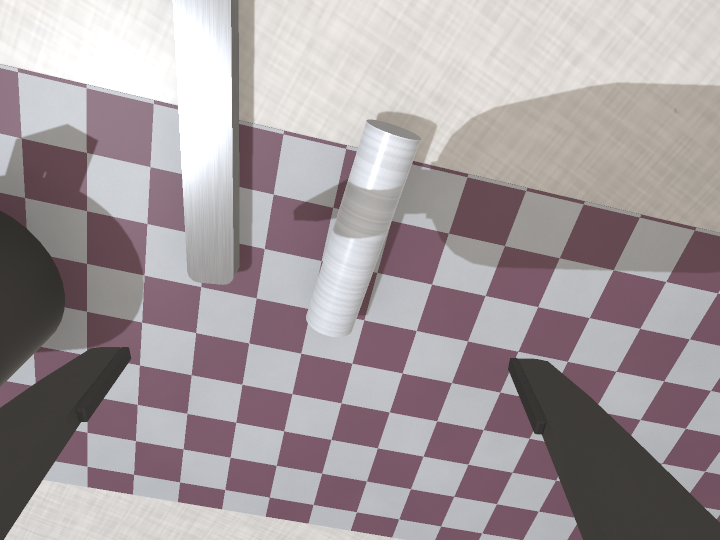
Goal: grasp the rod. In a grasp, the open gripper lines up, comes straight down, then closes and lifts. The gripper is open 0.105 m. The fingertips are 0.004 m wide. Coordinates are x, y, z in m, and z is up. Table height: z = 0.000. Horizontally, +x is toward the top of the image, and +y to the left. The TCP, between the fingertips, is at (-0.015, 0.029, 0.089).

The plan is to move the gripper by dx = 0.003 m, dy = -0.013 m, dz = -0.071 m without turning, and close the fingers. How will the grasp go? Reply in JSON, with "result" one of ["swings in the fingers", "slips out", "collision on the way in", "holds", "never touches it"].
{"result": "slips out"}

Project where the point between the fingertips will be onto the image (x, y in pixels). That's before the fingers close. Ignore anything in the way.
(366, 246)

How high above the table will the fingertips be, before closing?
0.018 m

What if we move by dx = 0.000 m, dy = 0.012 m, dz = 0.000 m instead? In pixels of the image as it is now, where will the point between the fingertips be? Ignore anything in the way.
(275, 357)

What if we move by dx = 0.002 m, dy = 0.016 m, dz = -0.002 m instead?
(264, 348)
